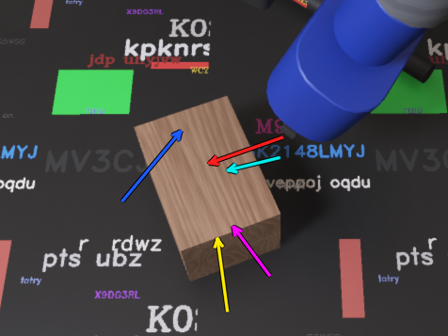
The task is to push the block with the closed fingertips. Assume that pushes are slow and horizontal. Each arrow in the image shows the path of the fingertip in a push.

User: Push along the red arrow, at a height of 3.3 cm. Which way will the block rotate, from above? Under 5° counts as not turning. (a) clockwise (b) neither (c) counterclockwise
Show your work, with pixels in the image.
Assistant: The push goes from [282, 137] to [209, 163].
In the image, it goes mostly left.
The center of mass is at [208, 188].
The push's line passes above the center of mass.
Pushing left, above the center of mass, turns it counterclockwise.
Answer: c
